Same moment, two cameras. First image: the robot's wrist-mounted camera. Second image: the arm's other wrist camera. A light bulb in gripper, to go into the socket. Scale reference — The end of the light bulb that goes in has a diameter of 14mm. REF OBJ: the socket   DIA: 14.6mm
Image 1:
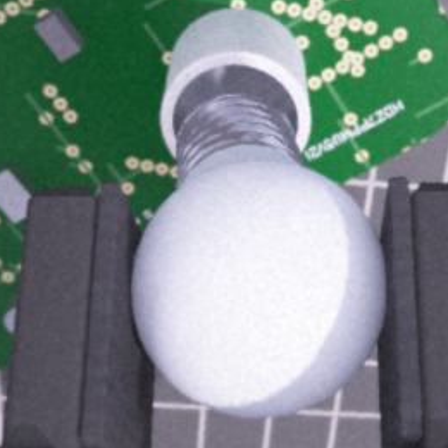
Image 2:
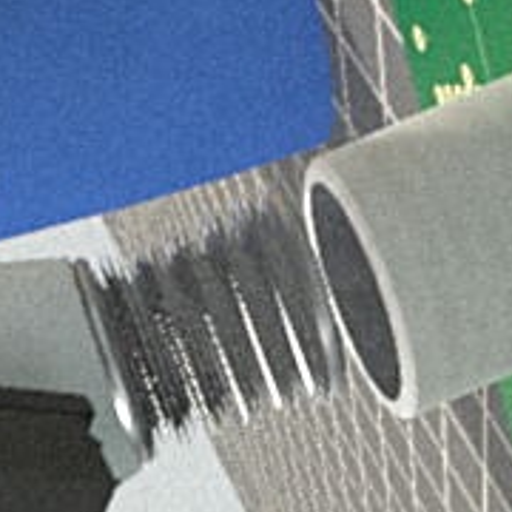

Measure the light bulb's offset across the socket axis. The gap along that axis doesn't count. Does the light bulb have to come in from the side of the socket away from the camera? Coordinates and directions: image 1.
Yes
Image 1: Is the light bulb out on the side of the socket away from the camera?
Yes
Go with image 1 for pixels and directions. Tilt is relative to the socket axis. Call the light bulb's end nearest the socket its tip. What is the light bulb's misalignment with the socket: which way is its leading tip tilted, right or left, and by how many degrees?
Left, 5 degrees
